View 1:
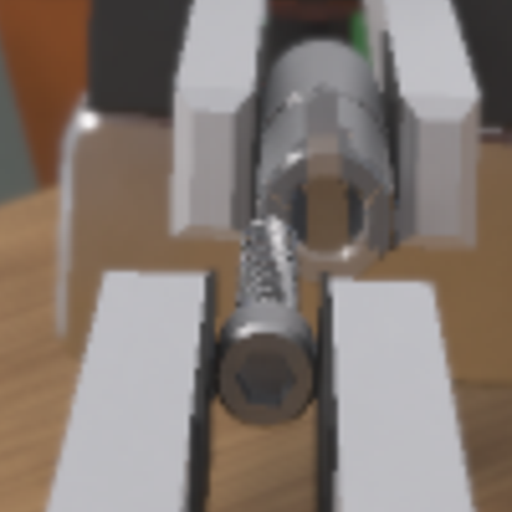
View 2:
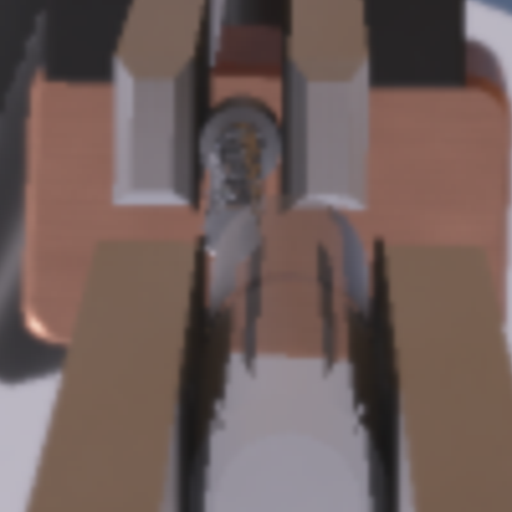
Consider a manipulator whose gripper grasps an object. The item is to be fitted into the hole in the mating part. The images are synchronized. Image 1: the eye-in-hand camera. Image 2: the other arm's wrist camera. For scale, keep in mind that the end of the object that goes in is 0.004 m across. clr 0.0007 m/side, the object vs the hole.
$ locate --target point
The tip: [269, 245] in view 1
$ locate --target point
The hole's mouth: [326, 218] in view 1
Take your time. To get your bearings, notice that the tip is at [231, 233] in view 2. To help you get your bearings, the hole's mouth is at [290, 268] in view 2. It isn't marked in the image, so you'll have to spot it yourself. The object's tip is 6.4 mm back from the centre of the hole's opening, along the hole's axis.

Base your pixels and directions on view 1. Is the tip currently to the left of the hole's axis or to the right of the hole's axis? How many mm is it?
4 mm left

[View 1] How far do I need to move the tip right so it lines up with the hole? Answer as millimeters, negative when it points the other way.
4
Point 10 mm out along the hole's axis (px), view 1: [328, 265]
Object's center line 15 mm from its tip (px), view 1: [267, 326]
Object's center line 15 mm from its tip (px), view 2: [238, 164]
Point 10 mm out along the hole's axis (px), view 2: [290, 217]
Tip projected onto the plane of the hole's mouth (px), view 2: [228, 267]
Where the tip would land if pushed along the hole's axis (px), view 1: [270, 215]
